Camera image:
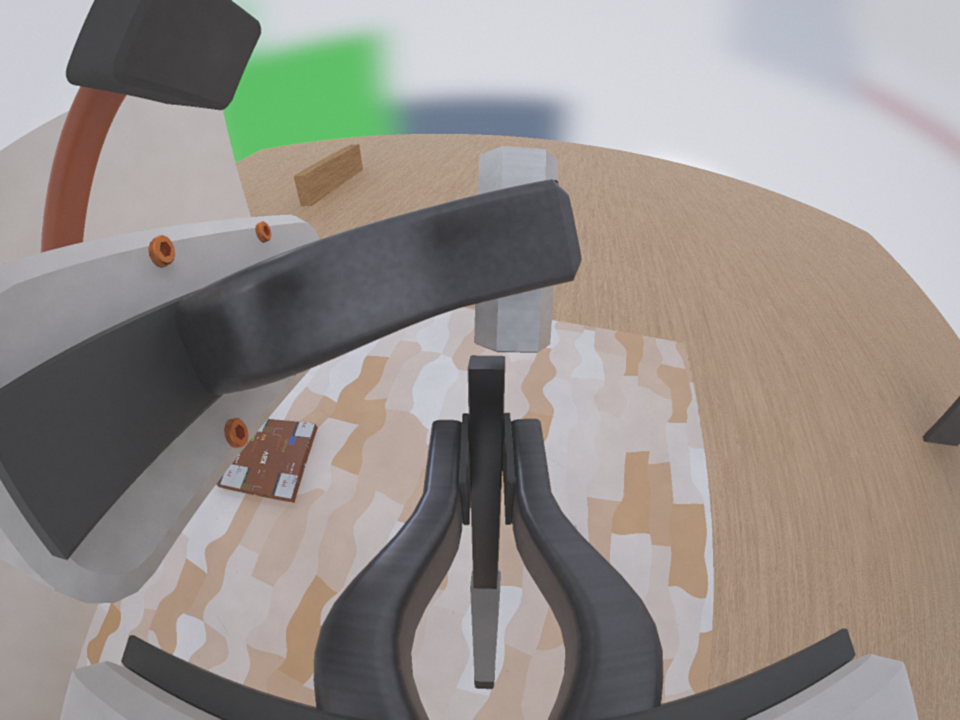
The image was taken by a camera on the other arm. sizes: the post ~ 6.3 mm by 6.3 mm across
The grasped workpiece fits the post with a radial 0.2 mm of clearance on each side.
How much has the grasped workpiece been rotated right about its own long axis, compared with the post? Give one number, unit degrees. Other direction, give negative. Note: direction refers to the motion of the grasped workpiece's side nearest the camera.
6
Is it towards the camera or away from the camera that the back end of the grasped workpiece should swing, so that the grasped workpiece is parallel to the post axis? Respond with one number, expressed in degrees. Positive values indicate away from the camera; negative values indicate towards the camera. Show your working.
Leading end at (512, 345)
30 mm back along its center line: (519, 168)
If it were straight, that would be at (514, 164)
The difference has a component of 3.0 px away from the camera
At about 0.83 px/mm, that's 3.0 / 0.83 = 3.6 mm
Its back end leans asin(3.6 / 30) = 7° that way, so its leading end points towards the camera
Answer: -7
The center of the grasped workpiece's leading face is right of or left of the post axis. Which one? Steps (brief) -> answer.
Leading end at (512, 345), post at (487, 361)
Gap along the axis ≈ 3.1 mm
Pushed straight on, it lands at (512, 362)
Its miss has a component of 25.1 px right
Scale that way ≈ 5.75 px/mm
Offset = 25.1 / 5.75 = 4.4 mm
Answer: right
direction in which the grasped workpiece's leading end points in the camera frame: [-0.03, 0.97, 0.26]
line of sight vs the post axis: 68°
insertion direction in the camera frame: [0.00, 0.93, 0.37]
